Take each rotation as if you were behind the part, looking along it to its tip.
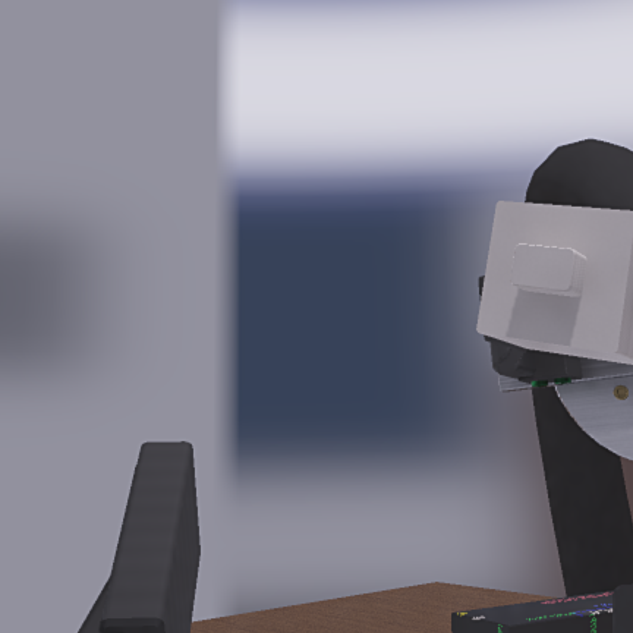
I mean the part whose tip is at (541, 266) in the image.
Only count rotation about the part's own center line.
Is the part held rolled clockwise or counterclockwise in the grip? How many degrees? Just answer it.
16° counterclockwise
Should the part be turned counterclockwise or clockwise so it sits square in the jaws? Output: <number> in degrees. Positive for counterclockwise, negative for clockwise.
-16
